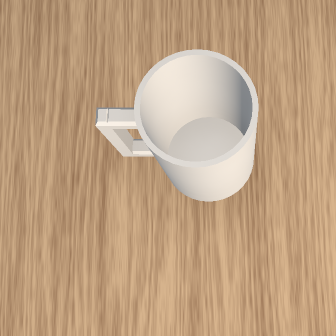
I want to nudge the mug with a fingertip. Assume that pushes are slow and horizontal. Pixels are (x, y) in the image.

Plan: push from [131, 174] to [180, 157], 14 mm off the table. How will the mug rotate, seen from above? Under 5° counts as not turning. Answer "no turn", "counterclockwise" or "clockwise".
no turn
